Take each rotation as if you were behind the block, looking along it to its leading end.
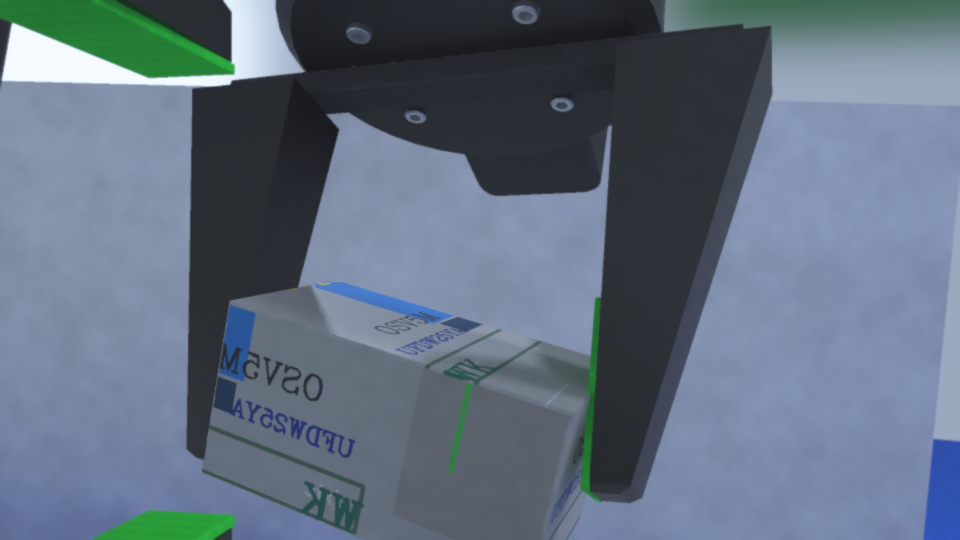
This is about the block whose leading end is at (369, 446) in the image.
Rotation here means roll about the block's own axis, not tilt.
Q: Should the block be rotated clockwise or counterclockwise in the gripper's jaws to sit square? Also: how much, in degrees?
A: 15° clockwise
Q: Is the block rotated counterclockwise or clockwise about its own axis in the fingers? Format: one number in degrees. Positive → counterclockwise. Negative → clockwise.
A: 15
